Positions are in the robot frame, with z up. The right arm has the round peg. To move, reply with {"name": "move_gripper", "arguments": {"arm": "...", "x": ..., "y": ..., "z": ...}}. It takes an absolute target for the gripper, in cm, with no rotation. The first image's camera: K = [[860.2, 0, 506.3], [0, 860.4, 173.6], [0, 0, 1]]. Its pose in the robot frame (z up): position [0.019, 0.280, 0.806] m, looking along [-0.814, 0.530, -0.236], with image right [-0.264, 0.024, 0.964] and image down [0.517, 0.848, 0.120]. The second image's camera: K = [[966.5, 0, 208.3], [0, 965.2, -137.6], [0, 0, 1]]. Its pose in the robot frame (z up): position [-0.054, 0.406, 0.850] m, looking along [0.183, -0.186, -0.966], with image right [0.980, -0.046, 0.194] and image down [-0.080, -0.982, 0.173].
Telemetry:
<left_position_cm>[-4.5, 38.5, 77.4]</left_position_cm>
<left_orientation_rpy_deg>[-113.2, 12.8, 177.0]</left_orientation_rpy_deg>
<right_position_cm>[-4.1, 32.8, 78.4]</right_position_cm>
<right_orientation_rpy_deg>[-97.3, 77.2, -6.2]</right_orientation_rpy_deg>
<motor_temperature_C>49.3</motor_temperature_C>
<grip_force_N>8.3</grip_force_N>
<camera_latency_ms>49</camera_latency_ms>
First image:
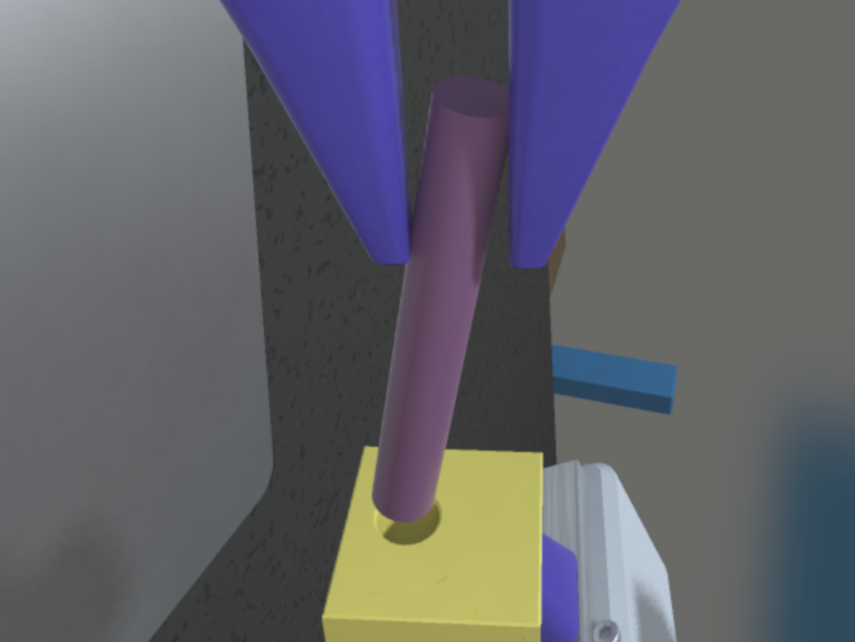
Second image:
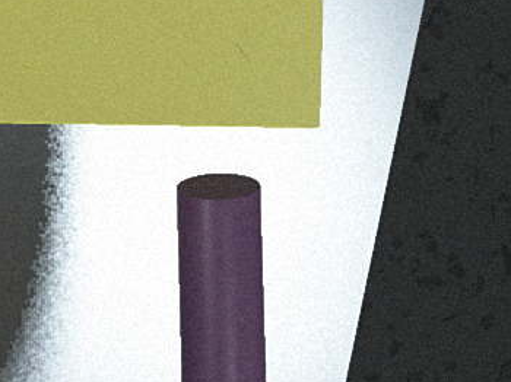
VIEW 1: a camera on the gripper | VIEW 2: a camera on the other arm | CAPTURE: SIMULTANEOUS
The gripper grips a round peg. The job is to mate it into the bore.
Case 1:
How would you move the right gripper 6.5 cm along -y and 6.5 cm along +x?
{"name": "move_gripper", "arguments": {"arm": "right", "x": 2.4, "y": 26.3, "z": 78.4}}
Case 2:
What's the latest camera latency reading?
49 ms
